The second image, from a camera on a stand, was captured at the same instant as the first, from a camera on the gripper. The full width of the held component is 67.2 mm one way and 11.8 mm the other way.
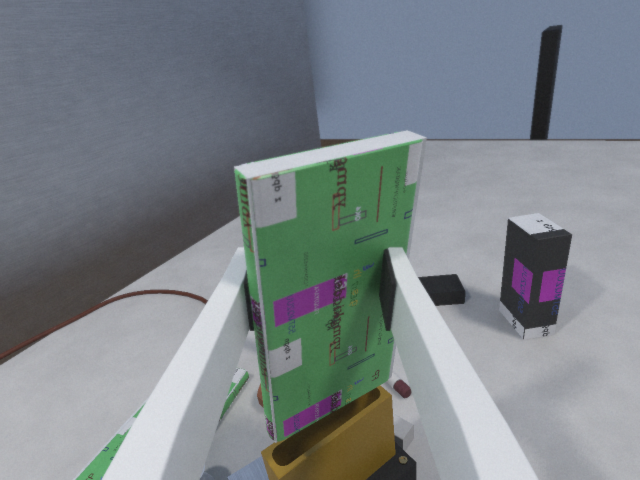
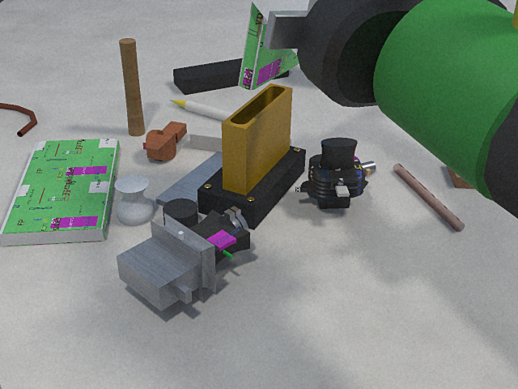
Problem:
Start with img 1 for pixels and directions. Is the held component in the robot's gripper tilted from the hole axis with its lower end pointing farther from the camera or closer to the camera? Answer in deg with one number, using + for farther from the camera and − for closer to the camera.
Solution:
6
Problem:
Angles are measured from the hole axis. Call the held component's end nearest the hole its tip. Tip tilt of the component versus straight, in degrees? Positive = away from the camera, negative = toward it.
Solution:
+6°
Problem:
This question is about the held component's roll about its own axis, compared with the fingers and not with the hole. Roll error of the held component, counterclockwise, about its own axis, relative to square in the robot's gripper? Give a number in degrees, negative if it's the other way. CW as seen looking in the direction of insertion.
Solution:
32
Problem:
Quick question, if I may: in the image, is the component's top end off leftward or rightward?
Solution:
It is off 6° rightward.
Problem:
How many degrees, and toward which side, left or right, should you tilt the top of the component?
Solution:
6 degrees, left
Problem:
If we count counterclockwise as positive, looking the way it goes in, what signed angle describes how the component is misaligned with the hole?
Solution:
-4°
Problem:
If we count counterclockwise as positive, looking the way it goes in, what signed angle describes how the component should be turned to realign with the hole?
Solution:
4°
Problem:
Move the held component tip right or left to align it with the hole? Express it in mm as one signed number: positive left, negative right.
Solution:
2.8
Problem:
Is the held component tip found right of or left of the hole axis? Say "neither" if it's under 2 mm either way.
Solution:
right
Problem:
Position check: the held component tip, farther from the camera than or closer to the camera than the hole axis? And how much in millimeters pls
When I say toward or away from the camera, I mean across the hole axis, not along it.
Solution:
closer, 8.5 mm
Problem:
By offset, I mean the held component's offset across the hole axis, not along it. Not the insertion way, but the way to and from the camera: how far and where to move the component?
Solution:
8.5 mm farther from the camera
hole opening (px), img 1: [329, 421]
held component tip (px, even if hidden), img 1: [331, 400]
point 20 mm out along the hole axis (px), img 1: [325, 394]
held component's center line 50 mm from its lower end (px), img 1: [333, 324]
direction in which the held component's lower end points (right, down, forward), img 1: [0.00, 0.85, 0.53]
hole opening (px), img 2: [259, 104]
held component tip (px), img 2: [270, 73]
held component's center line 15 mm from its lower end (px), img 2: [274, 52]
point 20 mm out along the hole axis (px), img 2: [259, 77]
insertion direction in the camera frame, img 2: [-0.02, 0.83, 0.55]
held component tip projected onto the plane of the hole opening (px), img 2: [269, 107]
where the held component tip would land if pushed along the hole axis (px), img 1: [336, 434]
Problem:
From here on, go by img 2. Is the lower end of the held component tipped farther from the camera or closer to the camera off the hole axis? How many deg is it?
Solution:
farther, 1°
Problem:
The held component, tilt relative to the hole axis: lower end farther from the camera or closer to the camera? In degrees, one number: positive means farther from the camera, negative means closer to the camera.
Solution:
1
